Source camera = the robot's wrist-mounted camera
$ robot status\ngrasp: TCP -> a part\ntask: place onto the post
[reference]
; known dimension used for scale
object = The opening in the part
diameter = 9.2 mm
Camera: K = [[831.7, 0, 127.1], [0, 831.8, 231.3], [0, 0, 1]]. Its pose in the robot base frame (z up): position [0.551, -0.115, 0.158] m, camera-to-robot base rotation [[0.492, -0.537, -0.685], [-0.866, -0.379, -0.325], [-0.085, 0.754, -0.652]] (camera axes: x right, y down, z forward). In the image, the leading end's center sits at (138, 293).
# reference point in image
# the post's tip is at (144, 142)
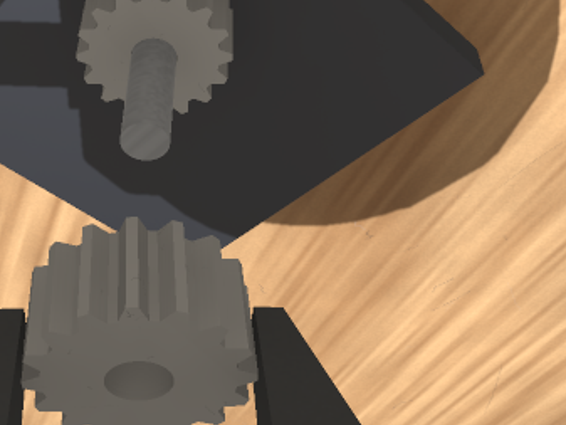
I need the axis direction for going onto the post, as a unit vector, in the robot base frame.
[0.00, 0.00, -1.00]
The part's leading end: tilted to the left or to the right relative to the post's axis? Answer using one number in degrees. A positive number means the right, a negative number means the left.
-4.5
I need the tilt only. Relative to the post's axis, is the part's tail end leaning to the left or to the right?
right
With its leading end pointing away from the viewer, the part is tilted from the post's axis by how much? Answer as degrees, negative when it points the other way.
3.2
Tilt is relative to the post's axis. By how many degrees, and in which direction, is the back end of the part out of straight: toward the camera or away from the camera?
3.2°, toward the camera
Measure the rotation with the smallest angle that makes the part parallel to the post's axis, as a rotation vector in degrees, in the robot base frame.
[-3, -5, 0]
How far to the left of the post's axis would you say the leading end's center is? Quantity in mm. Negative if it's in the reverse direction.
-1.4
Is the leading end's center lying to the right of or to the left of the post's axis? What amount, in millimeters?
1.4 mm right
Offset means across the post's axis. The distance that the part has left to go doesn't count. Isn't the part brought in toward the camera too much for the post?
Yes
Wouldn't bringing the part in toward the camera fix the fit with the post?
No
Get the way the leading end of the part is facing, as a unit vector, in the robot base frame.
[-0.08, 0.05, -1.00]
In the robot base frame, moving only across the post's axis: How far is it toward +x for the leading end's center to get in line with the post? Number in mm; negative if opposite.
-6.1
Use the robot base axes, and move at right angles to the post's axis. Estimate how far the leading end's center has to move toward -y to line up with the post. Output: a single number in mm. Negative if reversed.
1.5
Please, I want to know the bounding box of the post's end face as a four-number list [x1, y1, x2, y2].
[119, 123, 169, 160]
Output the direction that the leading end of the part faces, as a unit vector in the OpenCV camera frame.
[0.00, -0.72, 0.69]
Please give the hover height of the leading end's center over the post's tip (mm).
38.0
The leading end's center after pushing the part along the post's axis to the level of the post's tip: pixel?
(155, 117)
